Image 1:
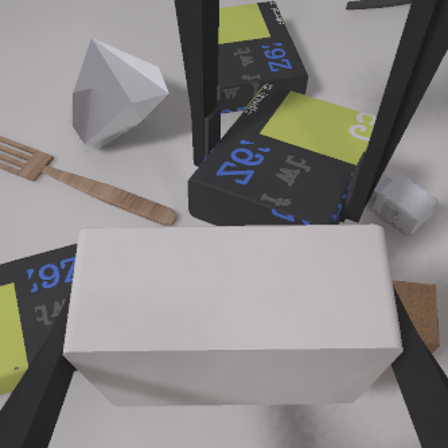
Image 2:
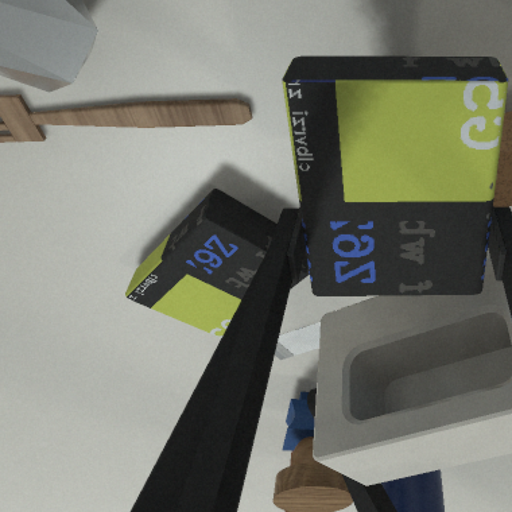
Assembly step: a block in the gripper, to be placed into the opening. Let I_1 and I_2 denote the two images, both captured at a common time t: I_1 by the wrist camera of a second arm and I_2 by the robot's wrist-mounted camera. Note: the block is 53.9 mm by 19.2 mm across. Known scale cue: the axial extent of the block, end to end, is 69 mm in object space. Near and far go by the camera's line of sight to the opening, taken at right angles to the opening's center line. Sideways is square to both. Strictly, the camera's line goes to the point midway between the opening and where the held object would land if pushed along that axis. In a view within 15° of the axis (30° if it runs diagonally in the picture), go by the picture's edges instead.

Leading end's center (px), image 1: [253, 222]
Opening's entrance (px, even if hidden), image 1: [244, 266]
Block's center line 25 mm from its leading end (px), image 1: [280, 180]
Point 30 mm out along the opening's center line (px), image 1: [242, 185]
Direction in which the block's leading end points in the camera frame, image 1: [-0.43, 0.72, -0.54]
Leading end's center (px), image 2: [397, 276]
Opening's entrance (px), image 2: [424, 363]
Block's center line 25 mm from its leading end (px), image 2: [397, 213]
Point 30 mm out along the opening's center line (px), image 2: [384, 322]
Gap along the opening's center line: 27.3 mm
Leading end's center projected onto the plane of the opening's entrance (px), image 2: [430, 315]
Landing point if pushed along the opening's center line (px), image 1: [256, 290]
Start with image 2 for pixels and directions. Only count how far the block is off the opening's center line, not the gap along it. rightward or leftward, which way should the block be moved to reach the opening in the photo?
leftward
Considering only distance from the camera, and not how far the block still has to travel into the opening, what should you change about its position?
Move it closer to the camera
